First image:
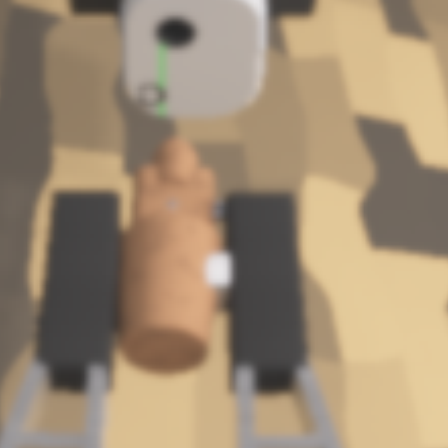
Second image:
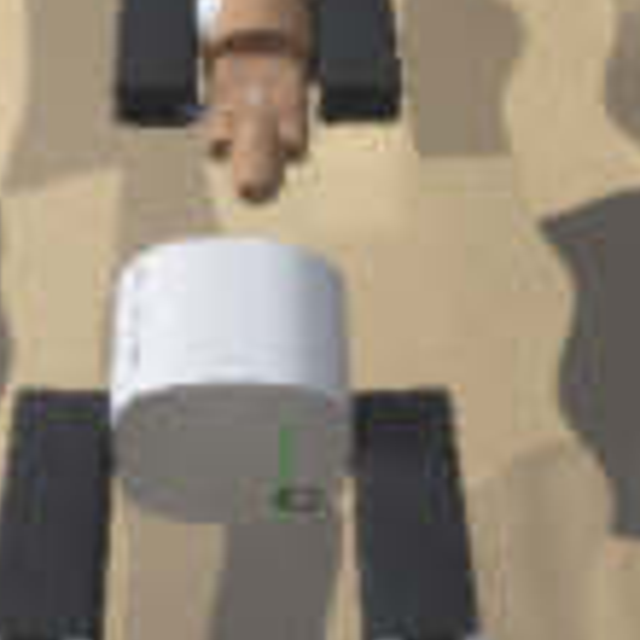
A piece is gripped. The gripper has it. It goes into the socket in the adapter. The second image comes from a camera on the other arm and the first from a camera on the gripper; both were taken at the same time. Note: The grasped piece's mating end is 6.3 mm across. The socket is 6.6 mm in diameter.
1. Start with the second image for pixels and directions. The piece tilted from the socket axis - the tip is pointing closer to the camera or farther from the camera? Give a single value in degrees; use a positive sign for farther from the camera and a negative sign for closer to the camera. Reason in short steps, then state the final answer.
Tip at (257, 194)
20 mm back along its center line: (260, 55)
If it were straight, that would be at (255, 60)
The difference has a component of 4.5 px closer to the camera
At about 5.89 px/mm, that's 4.5 / 5.89 = 0.8 mm
Its back end leans asin(0.8 / 20) = 2° that way, so its tip points farther from the camera
=> 2
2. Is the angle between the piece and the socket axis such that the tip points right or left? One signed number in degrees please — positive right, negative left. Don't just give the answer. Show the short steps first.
Tip at (257, 194)
20 mm back along its center line: (260, 55)
If it were straight, that would be at (255, 60)
The difference has a component of 5.3 px right
At about 8.59 px/mm, that's 5.3 / 8.59 = 0.6 mm
Its back end leans asin(0.6 / 20) = 2° that way, so its tip points left
=> -2
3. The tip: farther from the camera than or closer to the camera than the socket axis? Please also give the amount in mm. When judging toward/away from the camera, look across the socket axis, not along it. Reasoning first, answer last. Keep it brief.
The second image: tip at (257, 194), socket at (261, 292)
The first image: tip at (175, 149), socket at (175, 33)
Let g be the gap along the axis, d the offset away from the second image's camera, and s the offset to the right in the second image
s ≈ -0.3 mm
In the second image it looks 10.7 mm out along the axis: 0.82 g - 0.57 d = 10.7
In the first image it looks 16.7 mm out along the axis: 0.66 g + 0.75 d - 0.02 s = 16.7
Solving: g = 17.7 mm, d = 6.7 mm
=> 6.7 mm farther
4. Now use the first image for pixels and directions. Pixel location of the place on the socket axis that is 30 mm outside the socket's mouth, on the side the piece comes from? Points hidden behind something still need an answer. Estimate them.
(173, 183)
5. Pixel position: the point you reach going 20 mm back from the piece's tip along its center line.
(169, 256)
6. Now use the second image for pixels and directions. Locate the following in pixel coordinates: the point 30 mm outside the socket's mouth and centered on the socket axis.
(257, 68)
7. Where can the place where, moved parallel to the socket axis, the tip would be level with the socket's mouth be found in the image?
(258, 330)
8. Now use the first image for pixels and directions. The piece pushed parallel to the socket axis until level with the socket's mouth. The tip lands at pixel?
(176, 65)
